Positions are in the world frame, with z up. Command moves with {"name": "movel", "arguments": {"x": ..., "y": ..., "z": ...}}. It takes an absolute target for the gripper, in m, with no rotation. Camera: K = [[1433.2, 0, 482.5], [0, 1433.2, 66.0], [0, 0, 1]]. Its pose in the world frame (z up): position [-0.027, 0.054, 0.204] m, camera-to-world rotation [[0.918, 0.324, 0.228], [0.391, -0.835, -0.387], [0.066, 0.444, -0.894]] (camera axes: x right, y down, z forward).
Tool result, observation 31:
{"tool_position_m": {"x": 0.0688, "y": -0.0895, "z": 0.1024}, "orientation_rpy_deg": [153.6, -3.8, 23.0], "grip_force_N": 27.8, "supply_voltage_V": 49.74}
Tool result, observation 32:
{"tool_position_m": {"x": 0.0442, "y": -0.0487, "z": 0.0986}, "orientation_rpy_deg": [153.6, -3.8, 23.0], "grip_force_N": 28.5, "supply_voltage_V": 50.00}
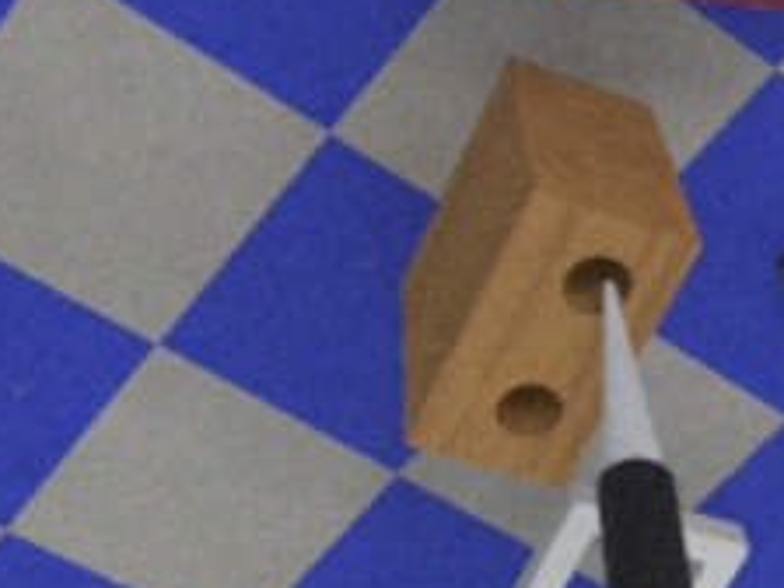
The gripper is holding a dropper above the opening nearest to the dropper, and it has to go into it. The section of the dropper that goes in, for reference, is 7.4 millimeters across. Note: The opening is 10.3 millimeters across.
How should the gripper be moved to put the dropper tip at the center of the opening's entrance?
{"name": "movel", "arguments": {"x": 0.0427, "y": -0.0494, "z": 0.0984}}
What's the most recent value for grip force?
28.5 N
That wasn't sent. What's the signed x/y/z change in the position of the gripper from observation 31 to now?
{"x": -0.0246, "y": 0.0408, "z": -0.0038}
